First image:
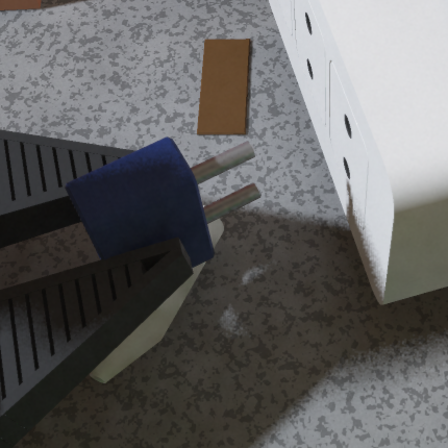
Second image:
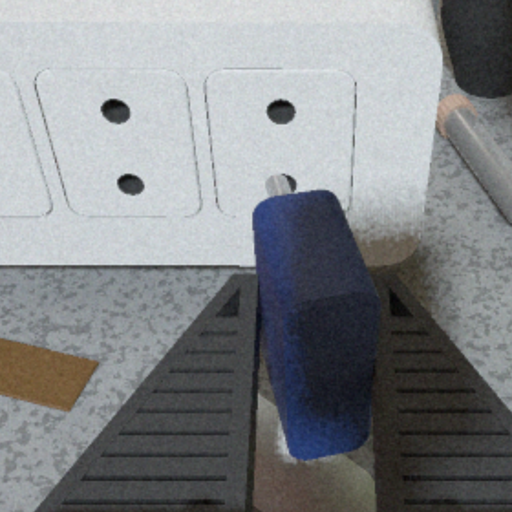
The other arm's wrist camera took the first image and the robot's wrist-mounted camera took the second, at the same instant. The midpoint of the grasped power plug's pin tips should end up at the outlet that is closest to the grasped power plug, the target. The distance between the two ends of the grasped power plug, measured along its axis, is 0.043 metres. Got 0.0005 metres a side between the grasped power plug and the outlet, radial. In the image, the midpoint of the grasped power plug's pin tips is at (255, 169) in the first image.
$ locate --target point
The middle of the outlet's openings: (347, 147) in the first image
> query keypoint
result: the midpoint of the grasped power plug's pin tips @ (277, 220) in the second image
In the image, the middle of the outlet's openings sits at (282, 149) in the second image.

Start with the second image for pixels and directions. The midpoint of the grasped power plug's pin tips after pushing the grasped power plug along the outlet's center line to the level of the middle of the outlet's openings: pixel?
(280, 148)
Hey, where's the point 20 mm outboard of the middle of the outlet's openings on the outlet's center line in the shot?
(279, 209)
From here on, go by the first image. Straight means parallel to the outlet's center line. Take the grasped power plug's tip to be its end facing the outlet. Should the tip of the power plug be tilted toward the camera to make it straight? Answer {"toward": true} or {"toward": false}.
{"toward": true}
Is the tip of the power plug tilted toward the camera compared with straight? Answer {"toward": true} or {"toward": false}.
{"toward": false}
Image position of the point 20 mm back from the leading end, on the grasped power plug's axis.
(182, 205)
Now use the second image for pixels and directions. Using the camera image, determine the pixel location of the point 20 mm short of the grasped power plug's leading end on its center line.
(300, 290)
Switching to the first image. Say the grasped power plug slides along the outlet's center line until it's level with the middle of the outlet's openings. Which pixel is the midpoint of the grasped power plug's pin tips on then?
(346, 146)
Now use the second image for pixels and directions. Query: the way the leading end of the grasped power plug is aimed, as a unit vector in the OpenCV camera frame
[-0.24, -0.72, 0.65]
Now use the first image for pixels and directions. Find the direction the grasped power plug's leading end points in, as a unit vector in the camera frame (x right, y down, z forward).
[0.86, -0.44, 0.27]
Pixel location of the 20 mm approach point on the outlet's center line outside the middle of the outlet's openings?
(270, 167)
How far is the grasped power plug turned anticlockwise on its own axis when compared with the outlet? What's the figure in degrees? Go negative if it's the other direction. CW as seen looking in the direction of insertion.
0.2
